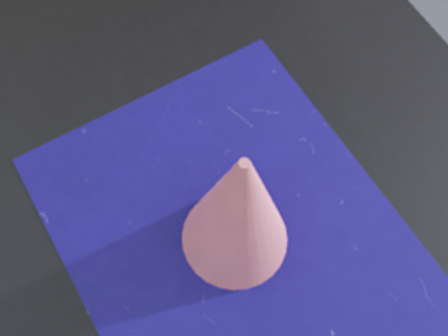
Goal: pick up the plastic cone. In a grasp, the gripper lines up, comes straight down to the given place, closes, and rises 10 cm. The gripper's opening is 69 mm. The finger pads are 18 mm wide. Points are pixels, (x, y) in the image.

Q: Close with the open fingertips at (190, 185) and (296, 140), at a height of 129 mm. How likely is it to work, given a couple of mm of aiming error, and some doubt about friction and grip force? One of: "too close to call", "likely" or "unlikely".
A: too close to call
